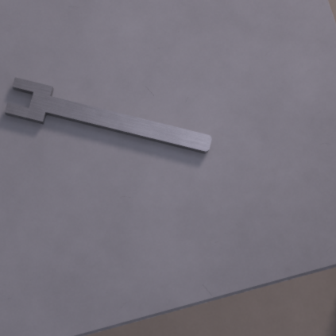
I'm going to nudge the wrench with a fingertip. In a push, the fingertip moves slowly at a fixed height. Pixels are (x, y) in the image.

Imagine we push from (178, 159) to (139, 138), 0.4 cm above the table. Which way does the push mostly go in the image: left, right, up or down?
left

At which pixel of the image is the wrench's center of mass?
(100, 118)

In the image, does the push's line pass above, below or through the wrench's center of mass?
Through it

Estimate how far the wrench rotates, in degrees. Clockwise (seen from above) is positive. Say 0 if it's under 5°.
0
